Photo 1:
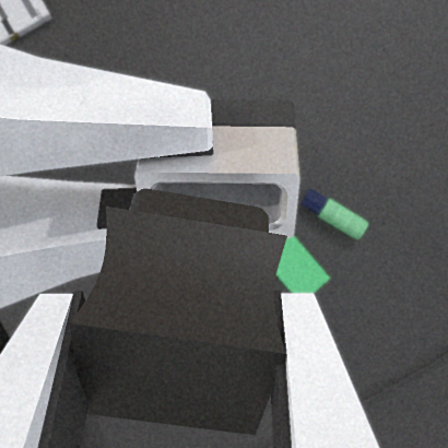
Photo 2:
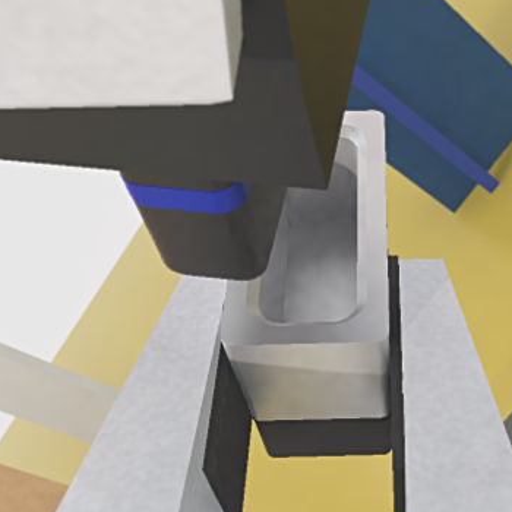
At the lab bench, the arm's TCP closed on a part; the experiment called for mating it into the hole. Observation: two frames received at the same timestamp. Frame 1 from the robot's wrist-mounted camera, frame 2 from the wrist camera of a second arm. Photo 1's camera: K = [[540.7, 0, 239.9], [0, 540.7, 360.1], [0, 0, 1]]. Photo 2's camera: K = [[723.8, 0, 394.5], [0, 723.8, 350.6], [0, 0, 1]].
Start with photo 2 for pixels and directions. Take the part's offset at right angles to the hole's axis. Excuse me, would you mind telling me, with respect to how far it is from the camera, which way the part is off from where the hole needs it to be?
Too near the camera
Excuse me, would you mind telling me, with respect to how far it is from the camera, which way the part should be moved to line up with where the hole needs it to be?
Farther from the camera
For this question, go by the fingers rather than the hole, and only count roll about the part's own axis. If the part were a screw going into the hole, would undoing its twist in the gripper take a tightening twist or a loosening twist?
It would take a loosening twist of 8 degrees.
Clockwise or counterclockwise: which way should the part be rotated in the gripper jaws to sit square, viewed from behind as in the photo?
Counterclockwise
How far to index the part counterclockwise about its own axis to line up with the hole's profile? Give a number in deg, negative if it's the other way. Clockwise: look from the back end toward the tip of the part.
9
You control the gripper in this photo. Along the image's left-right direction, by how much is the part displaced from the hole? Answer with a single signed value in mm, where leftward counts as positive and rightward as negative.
+5.3 mm
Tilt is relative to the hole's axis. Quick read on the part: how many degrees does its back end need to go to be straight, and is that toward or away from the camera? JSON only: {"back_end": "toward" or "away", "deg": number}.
{"back_end": "away", "deg": 3}
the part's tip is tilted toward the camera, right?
no
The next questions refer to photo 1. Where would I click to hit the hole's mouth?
(218, 207)
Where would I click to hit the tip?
(200, 216)
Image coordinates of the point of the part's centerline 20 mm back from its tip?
(188, 297)
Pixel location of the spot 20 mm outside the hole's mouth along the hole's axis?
(214, 279)
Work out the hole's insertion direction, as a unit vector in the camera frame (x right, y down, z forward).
[0.01, -0.81, 0.59]
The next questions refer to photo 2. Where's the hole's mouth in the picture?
(310, 215)
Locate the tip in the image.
(245, 173)
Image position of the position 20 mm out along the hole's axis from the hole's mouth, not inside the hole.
(282, 45)
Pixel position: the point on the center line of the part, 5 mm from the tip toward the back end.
(234, 132)
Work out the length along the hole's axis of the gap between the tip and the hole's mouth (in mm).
8.8
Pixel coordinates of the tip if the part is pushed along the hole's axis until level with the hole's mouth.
(261, 236)
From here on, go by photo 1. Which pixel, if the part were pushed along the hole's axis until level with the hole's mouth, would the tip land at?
(203, 186)
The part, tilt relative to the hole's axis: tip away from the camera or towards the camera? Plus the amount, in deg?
0°
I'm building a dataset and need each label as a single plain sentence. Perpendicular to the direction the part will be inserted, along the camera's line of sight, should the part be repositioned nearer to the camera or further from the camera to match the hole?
It should be repositioned further from the camera.
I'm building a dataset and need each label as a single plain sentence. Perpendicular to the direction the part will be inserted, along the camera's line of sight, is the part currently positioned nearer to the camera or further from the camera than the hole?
It is positioned nearer to the camera.
